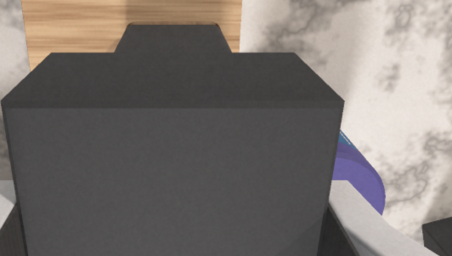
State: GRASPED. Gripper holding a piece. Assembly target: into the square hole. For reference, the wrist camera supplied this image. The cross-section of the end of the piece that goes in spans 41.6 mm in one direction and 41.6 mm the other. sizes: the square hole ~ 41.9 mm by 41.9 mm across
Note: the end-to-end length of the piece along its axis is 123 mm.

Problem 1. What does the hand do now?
It's lined up and straight, so push it straight in.
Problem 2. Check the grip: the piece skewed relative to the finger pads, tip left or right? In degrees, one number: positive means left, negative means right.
-0.1
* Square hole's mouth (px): [173, 69]
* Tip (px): [173, 73]
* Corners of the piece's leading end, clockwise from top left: [123, 24], [222, 24], [218, 117], [127, 117]
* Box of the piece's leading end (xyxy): [123, 24, 222, 117]
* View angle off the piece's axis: 15.5°
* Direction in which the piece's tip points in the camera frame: [0.00, -0.41, 0.91]
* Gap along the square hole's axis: 6 mm
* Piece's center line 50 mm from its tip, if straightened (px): [173, 113]
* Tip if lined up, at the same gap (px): [173, 72]
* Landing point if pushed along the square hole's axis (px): [173, 69]
